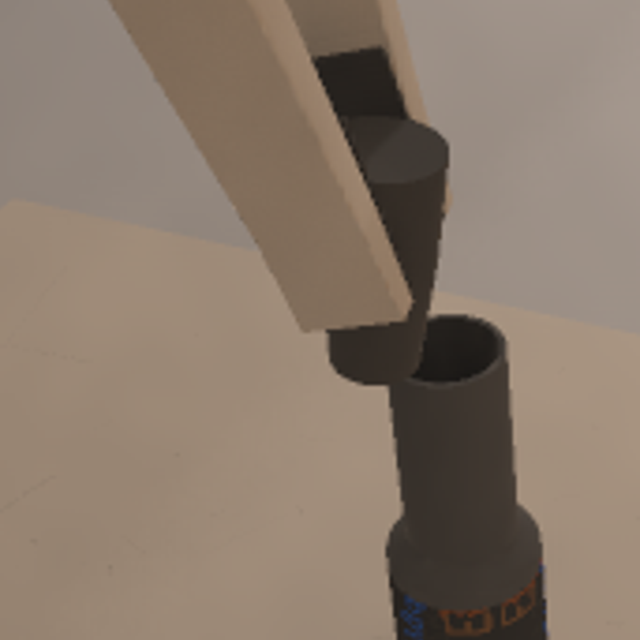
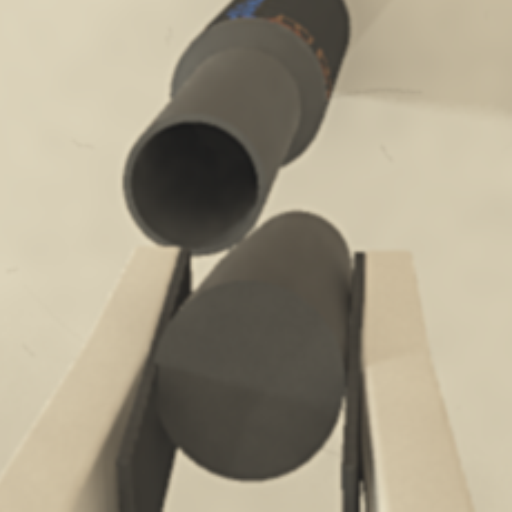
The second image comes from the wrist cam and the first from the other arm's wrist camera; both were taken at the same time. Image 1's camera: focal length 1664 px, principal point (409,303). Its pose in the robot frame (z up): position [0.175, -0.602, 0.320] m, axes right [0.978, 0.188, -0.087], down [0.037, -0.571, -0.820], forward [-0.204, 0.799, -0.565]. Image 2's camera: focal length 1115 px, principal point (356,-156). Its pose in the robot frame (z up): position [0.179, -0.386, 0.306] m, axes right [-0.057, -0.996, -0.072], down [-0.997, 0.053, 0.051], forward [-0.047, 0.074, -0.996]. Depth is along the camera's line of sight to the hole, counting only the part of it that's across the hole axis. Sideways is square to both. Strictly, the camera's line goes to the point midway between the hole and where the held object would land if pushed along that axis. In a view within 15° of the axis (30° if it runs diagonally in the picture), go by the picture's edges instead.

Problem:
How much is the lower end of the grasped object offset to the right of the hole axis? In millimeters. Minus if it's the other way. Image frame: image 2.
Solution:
20.6
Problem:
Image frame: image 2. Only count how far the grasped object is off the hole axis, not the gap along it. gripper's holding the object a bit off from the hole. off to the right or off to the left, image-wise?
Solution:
to the right
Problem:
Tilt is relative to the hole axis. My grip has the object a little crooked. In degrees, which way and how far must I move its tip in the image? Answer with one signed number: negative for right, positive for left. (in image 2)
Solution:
3°
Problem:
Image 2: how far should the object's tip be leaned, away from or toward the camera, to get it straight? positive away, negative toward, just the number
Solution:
-7°
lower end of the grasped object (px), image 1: (374,357)
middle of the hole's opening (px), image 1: (445,349)
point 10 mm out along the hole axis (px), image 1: (441,308)
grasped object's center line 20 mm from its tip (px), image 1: (378,269)
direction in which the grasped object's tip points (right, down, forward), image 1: [-0.05, 0.81, 0.59]
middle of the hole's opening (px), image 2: (194,185)
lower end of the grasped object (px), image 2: (297,266)
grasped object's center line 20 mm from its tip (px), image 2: (279,308)
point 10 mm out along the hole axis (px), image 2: (180,207)
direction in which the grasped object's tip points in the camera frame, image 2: [0.07, 0.09, 0.99]
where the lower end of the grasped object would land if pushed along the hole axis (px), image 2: (306,237)
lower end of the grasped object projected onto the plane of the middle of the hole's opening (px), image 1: (380,404)
